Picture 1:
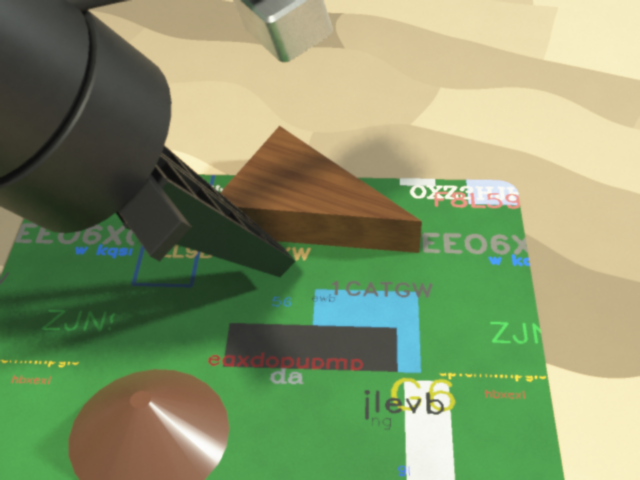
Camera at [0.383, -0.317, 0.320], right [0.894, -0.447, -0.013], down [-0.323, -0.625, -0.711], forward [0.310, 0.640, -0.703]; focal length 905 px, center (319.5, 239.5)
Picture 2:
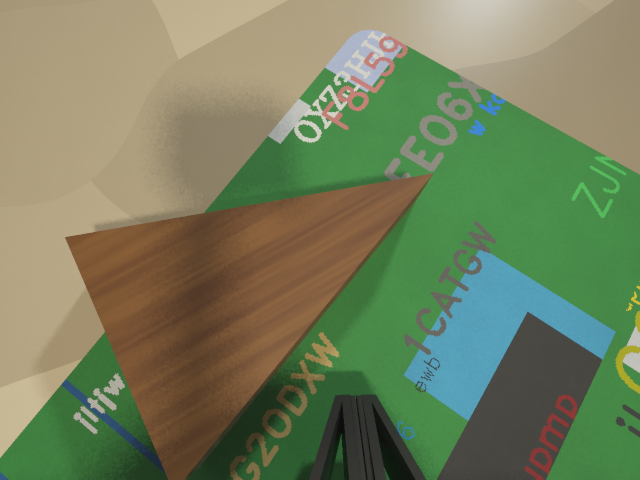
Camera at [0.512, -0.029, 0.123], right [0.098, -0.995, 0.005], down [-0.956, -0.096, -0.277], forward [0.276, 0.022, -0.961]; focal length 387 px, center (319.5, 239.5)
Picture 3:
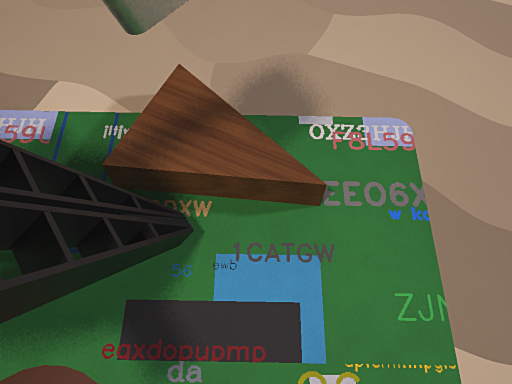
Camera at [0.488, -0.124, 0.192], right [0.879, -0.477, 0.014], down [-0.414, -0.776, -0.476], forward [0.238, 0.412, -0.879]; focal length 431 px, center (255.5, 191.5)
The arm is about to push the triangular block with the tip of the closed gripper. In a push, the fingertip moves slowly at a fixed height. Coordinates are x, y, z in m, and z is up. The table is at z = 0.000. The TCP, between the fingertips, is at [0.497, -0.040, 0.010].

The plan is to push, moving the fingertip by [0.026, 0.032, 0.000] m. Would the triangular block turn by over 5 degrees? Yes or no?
No
